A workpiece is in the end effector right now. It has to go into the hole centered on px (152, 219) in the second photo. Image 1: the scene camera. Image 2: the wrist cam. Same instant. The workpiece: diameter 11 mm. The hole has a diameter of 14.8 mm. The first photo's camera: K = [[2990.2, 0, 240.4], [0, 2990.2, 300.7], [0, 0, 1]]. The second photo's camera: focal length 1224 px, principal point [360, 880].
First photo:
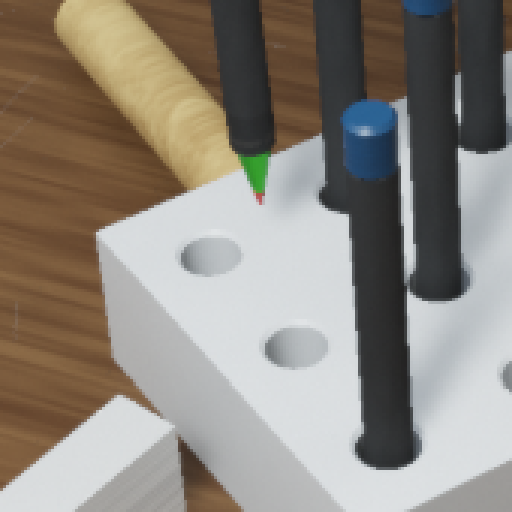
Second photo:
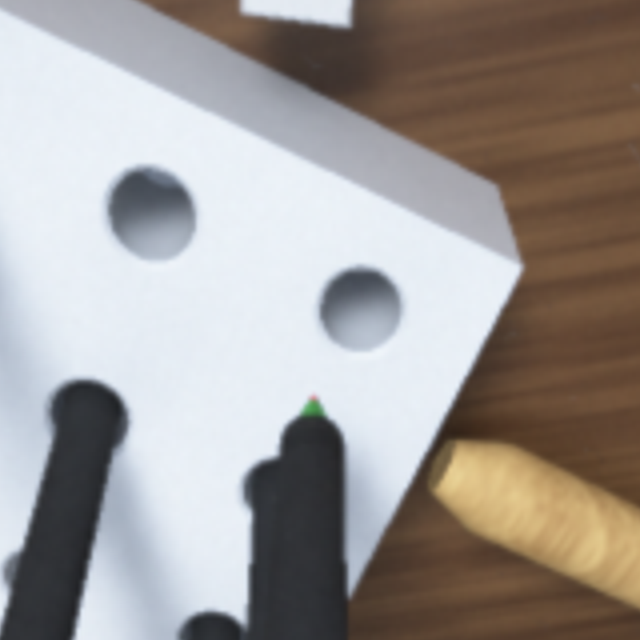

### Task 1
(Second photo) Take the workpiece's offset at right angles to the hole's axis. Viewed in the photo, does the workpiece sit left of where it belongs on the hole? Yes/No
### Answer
No

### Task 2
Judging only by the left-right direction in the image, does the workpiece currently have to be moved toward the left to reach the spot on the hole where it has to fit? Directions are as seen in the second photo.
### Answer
Yes

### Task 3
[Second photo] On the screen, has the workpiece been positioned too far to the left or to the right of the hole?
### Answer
It has been positioned too far to the right.

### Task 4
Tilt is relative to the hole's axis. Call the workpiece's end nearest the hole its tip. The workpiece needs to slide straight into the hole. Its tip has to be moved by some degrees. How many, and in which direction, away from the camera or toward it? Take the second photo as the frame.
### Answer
4 degrees, toward the camera.

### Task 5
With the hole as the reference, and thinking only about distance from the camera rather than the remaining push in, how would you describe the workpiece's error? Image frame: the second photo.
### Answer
Further from the camera than the target

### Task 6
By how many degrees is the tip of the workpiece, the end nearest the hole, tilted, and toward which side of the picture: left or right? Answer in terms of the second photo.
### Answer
2° to the right

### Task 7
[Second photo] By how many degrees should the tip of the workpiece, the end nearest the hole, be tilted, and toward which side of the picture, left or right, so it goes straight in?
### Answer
2° to the left
